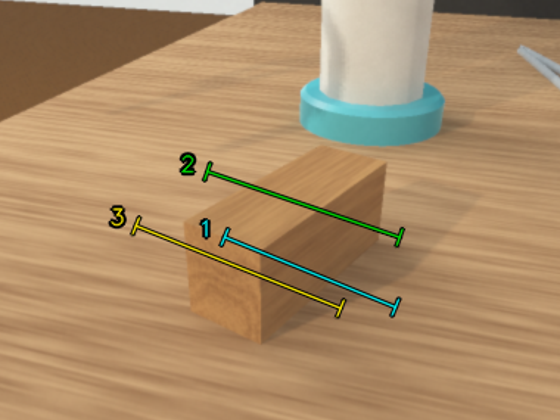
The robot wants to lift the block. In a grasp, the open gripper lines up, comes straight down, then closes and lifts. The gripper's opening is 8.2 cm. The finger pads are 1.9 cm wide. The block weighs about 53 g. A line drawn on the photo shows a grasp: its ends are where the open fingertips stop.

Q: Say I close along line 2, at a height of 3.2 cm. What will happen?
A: It's held firmly, and lifts cleanly.
